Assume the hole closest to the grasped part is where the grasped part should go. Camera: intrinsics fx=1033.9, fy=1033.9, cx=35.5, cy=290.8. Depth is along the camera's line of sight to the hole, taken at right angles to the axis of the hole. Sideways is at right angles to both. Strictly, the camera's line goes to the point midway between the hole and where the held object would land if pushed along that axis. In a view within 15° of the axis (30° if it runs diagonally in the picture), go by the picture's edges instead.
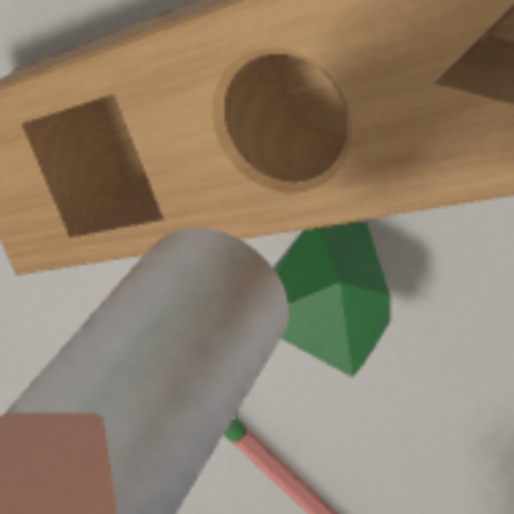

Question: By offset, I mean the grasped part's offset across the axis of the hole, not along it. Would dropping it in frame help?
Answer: No
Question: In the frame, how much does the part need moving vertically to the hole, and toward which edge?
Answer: 18.7 mm, toward the top edge
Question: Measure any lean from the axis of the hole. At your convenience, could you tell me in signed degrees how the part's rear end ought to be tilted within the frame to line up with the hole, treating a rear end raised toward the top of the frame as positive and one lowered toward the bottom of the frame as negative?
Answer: +7°
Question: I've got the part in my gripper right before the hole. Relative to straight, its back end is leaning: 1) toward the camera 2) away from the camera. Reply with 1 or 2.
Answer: 1
